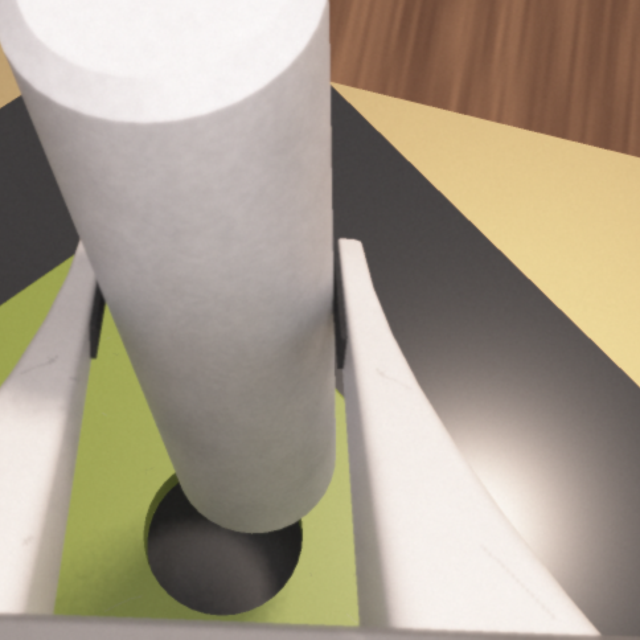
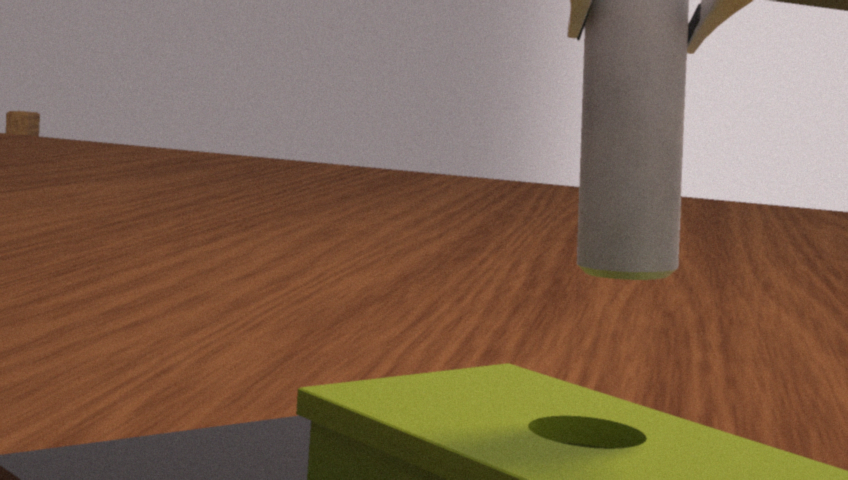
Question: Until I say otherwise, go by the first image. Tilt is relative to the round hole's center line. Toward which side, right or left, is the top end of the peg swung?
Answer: left
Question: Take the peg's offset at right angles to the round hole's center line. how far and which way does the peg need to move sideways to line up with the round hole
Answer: 5.9 mm left
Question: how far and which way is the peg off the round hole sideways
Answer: 5.9 mm right
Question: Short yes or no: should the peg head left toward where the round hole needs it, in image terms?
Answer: Yes
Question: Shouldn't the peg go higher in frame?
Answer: No
